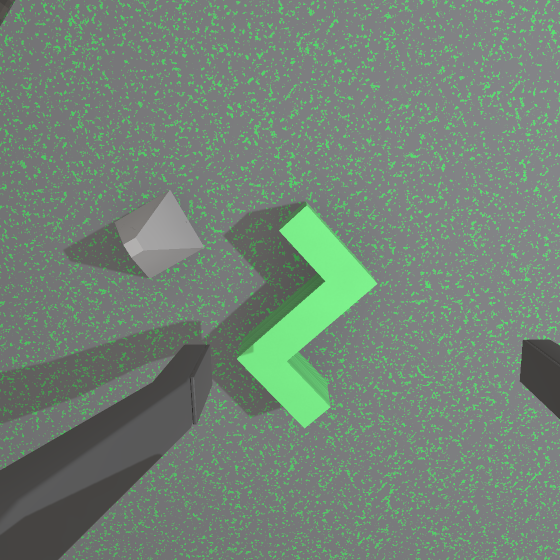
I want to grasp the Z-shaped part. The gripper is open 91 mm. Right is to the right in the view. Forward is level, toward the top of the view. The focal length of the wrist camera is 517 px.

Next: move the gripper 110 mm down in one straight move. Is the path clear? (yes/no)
yes

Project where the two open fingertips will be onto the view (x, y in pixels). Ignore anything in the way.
(246, 284) and (427, 281)

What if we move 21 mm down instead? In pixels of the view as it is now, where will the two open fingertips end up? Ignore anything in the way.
(221, 341) and (494, 337)

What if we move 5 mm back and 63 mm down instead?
(235, 320) and (455, 316)

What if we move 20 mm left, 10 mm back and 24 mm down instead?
(167, 366) and (430, 363)

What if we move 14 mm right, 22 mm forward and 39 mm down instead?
(265, 267) and (520, 262)
